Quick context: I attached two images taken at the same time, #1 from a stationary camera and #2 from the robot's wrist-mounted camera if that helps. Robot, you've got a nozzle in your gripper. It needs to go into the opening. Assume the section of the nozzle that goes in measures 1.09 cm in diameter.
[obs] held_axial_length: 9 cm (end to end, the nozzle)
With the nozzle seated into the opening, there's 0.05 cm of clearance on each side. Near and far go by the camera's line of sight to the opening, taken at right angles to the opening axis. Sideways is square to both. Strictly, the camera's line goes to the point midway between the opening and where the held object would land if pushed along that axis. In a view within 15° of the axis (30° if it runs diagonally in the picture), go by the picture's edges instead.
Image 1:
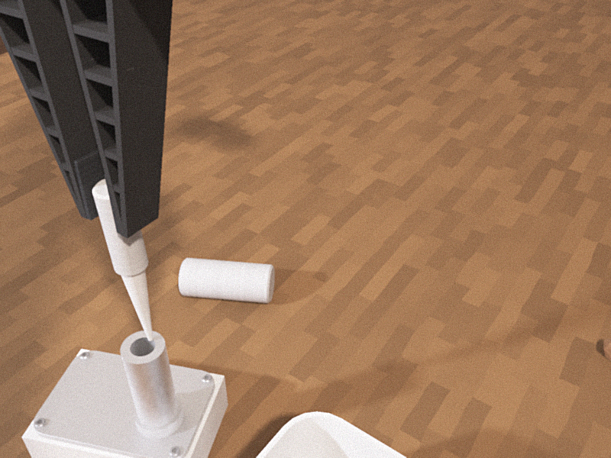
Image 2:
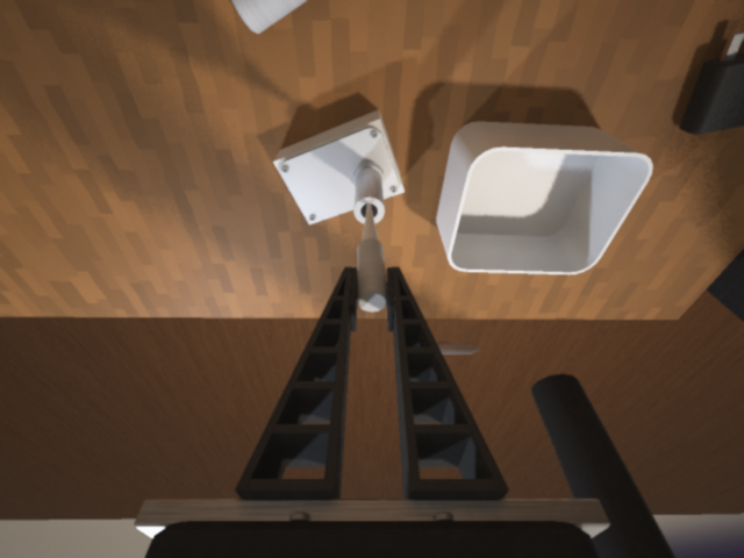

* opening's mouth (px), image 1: [142, 346]
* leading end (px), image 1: [150, 339]
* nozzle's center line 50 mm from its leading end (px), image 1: [130, 262]
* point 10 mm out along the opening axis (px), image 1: [139, 332]
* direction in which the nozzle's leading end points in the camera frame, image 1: [0.01, 0.77, 0.64]
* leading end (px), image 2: [368, 204]
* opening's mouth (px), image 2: [369, 211]
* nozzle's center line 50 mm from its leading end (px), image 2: [370, 250]
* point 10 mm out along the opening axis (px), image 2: [369, 218]
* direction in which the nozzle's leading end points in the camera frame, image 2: [-0.02, -0.68, 0.74]
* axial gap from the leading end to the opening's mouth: 0.2 mm
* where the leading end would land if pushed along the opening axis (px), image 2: [368, 204]
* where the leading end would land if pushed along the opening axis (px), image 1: [150, 339]
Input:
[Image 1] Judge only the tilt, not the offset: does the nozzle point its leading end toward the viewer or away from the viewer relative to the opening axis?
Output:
away
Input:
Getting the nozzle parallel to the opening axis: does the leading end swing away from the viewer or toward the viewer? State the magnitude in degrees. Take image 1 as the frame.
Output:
toward, 2°
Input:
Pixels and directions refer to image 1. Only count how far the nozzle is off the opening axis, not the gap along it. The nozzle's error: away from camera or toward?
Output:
Away from the camera.
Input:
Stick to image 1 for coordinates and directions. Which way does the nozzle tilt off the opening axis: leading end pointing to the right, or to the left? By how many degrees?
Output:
right, 1°
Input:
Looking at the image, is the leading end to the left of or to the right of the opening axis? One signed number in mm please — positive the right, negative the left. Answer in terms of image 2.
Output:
-0.1
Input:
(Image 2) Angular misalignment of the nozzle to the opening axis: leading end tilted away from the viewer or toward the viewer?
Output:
toward
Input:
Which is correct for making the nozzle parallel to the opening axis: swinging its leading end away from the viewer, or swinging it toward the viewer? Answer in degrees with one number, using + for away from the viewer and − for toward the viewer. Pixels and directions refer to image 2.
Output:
2
